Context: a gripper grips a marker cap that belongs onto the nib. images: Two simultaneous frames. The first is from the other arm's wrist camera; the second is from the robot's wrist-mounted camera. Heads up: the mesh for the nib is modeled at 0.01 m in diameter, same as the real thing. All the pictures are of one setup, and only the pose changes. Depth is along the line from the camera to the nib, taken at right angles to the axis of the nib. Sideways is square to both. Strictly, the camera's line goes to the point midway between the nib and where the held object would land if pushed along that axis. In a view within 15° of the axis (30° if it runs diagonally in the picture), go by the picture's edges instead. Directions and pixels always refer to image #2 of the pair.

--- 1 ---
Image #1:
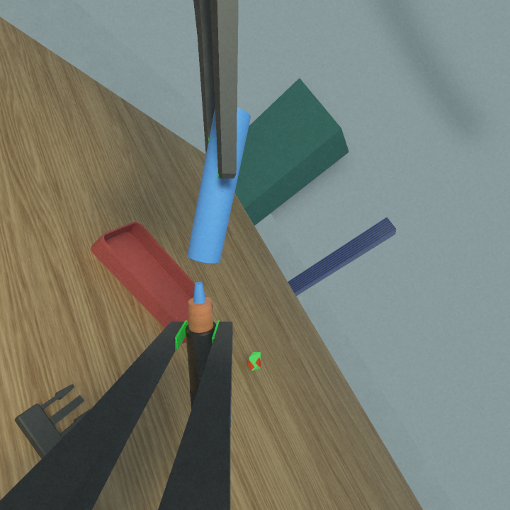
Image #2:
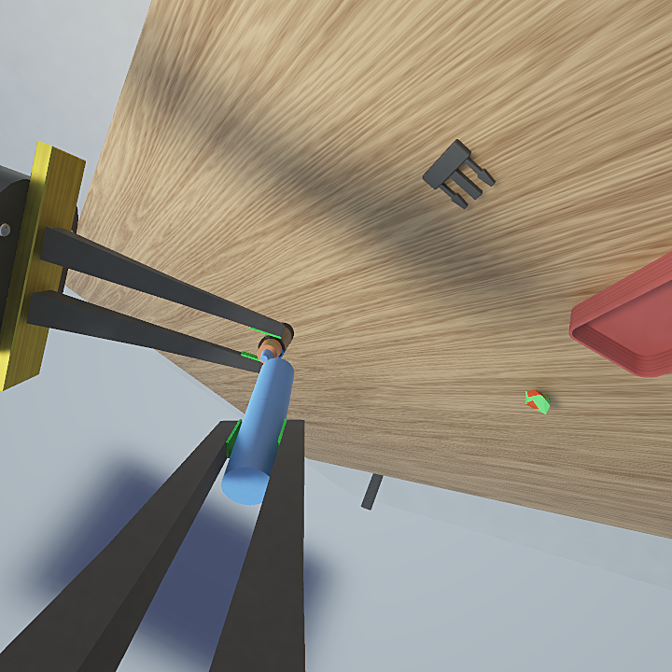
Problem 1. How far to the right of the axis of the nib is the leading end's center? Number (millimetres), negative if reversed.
8

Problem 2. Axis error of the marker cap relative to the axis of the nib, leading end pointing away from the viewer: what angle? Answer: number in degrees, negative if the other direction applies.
-12

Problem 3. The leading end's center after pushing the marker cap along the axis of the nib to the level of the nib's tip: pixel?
(280, 367)

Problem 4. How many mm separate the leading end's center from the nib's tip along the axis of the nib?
8 mm

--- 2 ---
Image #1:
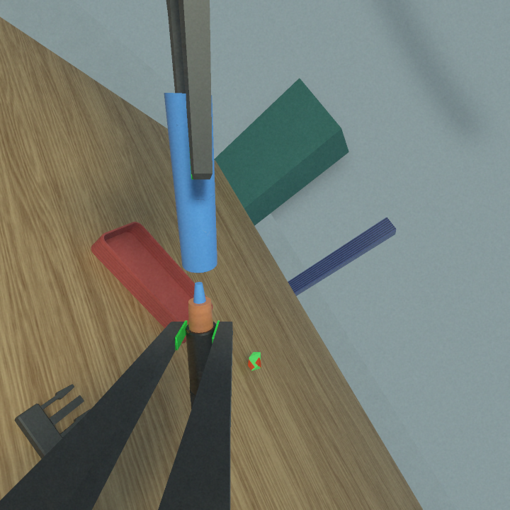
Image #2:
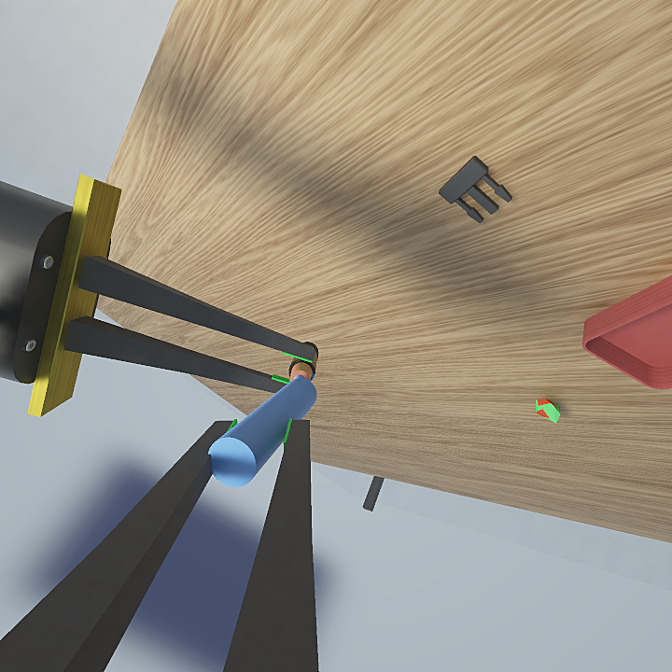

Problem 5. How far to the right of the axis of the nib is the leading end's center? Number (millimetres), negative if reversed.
2

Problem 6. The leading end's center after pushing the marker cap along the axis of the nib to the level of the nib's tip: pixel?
(302, 387)

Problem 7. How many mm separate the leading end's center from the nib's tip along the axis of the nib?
7 mm

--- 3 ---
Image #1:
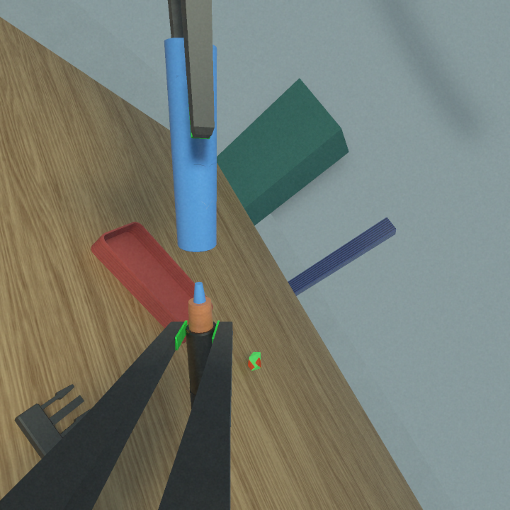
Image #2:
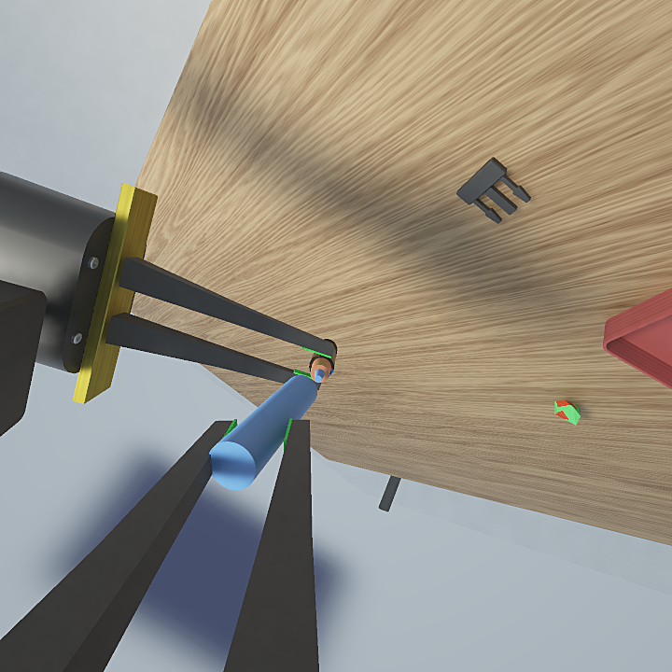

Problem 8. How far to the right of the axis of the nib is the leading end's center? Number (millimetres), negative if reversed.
-5

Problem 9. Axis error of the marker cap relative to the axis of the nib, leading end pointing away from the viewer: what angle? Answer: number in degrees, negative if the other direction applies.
-3

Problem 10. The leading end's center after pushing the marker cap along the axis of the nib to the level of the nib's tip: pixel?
(306, 377)

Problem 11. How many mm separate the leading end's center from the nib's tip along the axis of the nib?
17 mm
